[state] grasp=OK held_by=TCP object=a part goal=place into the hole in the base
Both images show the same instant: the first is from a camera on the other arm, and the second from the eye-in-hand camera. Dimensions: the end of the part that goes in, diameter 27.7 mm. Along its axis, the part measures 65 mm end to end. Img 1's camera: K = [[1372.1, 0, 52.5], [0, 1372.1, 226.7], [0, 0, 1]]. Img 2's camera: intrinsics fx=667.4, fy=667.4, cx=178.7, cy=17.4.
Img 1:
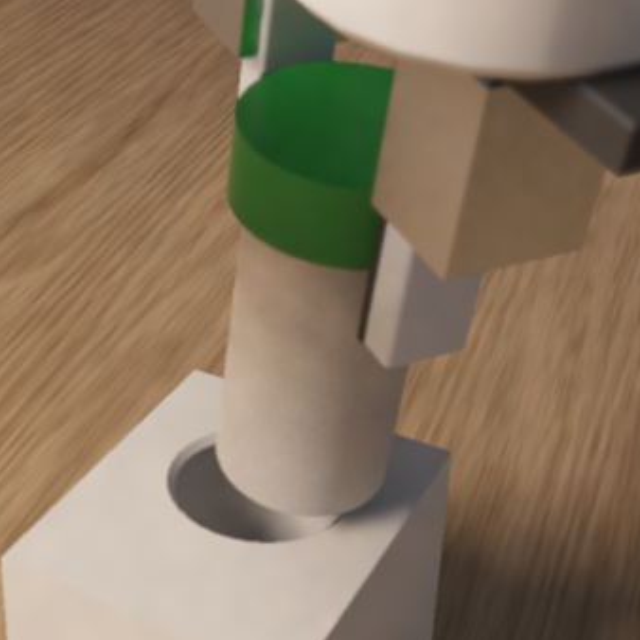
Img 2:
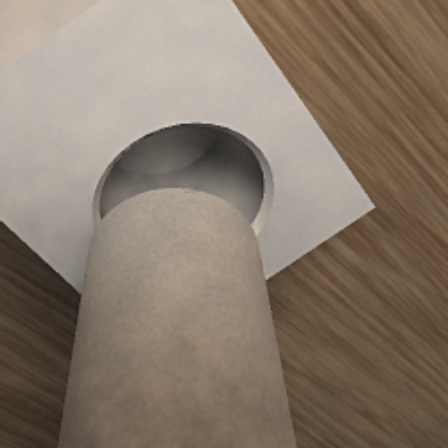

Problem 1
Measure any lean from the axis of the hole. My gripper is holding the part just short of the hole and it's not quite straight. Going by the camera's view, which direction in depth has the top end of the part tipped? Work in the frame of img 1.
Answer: Toward the camera

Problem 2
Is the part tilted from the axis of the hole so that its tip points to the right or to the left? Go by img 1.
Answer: left

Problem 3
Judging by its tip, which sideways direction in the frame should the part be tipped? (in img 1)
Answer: Right
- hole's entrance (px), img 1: (259, 481)
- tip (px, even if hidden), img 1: (300, 456)
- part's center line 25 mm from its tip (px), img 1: (319, 342)
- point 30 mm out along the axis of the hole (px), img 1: (264, 327)
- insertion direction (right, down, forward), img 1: [0.04, 0.89, 0.45]
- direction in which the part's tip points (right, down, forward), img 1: [-0.01, 0.80, 0.59]
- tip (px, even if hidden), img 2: (173, 255)
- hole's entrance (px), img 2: (185, 203)
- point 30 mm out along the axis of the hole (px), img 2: (231, 351)
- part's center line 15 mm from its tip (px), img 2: (175, 329)
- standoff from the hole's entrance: 5 mm
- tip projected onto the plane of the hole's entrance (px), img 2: (168, 233)
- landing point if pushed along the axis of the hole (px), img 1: (298, 482)
